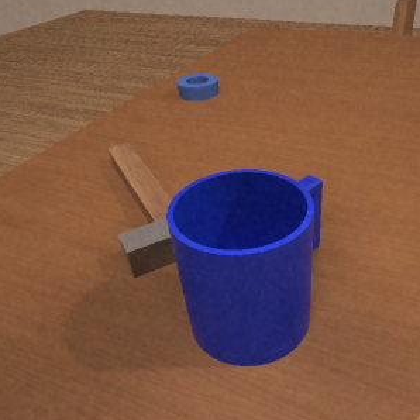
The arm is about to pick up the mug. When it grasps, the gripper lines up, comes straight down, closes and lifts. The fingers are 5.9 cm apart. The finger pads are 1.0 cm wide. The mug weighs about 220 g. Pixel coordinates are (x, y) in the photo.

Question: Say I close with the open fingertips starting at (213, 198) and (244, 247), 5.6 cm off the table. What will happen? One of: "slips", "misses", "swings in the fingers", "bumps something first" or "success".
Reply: success
